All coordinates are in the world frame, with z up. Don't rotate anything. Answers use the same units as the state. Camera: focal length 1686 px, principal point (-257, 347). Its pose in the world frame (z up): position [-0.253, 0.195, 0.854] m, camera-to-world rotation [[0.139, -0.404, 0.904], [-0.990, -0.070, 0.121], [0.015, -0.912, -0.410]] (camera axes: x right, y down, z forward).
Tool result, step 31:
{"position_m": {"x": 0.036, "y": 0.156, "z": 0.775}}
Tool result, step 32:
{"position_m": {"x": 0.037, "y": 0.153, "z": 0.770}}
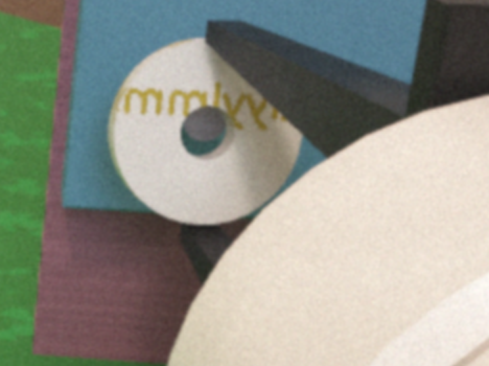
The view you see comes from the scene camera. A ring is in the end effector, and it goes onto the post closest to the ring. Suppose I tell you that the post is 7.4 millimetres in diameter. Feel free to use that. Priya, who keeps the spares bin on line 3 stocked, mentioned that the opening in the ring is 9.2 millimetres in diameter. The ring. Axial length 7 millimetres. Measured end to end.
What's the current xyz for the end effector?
{"x": 0.037, "y": 0.153, "z": 0.770}
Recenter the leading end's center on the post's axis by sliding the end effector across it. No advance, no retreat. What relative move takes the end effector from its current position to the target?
{"x": 0.000, "y": -0.001, "z": 0.001}
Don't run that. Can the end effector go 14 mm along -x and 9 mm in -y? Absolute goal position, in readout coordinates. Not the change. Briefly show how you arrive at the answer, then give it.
Now at {"x": 0.037, "y": 0.153, "z": 0.770}
Move by {"x": -0.014, "y": -0.009, "z": 0.000}
x: 0.037 - 0.014 = 0.023
y: 0.153 - 0.009 = 0.144
z: 0.770 + 0.000 = 0.770
Answer: {"x": 0.023, "y": 0.144, "z": 0.770}
